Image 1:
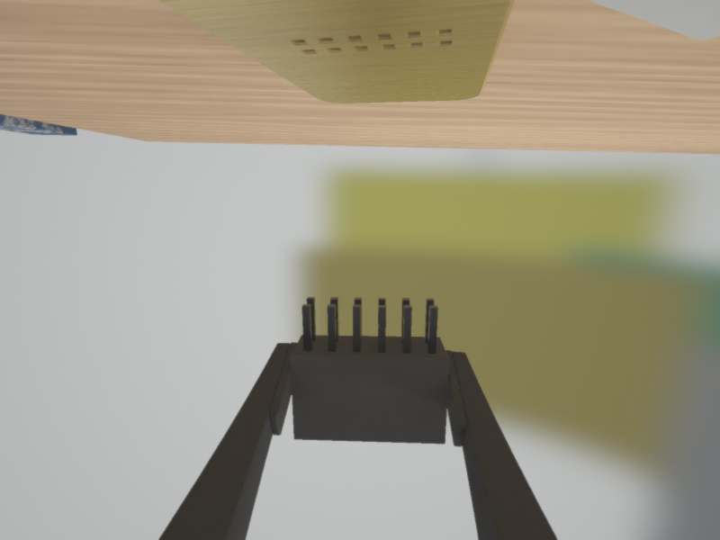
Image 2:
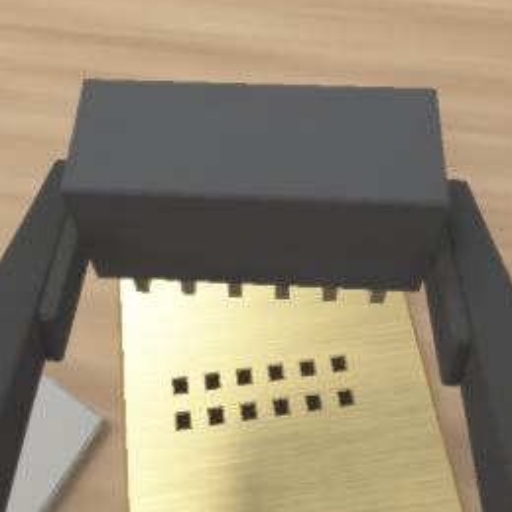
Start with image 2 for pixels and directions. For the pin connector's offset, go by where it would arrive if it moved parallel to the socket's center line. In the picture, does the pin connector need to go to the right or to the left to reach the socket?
It needs to go to the right.
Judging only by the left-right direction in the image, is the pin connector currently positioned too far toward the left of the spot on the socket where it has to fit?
Yes
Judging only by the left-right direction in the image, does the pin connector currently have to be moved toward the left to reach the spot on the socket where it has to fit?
No
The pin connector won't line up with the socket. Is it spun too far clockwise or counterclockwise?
It's spun 11° too far clockwise.
